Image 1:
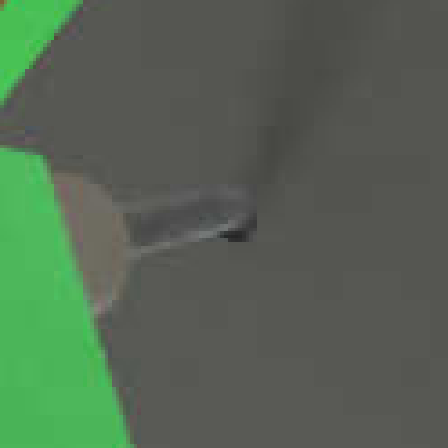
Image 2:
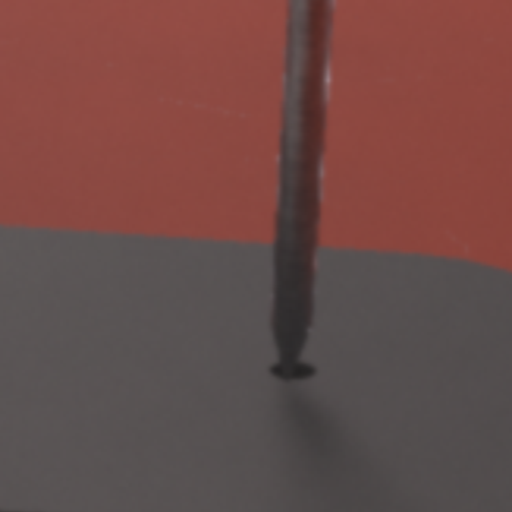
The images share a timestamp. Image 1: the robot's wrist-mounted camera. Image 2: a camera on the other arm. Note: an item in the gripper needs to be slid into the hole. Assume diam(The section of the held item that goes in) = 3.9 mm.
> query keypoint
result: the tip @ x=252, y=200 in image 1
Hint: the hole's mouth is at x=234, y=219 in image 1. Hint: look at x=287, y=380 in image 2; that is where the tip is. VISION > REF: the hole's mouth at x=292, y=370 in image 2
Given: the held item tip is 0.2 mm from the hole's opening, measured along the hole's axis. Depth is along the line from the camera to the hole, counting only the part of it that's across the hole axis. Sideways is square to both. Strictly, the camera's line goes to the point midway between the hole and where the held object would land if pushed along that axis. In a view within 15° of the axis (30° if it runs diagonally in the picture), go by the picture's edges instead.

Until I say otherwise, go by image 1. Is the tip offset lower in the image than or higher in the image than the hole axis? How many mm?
0.8 mm higher

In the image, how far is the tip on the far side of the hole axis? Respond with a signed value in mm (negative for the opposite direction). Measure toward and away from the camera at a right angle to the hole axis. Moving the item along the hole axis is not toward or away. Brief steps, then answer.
Image 1: tip at x=252, y=200, hole at x=234, y=219
Image 2: tip at x=287, y=380, hole at x=292, y=370
Let g be the gap along the axis, d the offset away from image 1's camera, and s the offset downward in image 1
s ≈ -0.8 mm
In image 1 it looks -2.3 mm out along the axis: 0.42 g + 0.91 d + 0.01 s = -2.3
In image 2 it looks -0.9 mm out along the axis: 0.92 g + 0.35 d + 0.17 s = -0.9
Solving: g = 0.2 mm, d = -2.6 mm
Answer: -2.6

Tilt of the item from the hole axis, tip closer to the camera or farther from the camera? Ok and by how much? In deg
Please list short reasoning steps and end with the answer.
If it were straight, the item would be seen about 24° from end-on
It's seen about 21° from end-on
Its back end leans 24 - 21 = 3° closer to the camera, so its tip points farther from the camera
Answer: 3 degrees farther

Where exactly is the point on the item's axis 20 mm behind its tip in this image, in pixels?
x=168, y=221

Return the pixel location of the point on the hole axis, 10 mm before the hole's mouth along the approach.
x=191, y=240

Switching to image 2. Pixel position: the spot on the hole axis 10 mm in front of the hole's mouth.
x=295, y=266

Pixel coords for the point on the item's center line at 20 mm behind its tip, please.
x=300, y=174

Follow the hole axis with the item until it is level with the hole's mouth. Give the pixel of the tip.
x=287, y=381

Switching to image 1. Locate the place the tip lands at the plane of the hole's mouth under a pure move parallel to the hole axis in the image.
x=253, y=200

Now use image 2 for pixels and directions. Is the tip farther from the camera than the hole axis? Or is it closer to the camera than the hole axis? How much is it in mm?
2.7 mm closer

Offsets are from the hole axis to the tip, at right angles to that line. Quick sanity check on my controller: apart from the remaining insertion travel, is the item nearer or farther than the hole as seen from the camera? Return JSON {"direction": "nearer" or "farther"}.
{"direction": "nearer"}
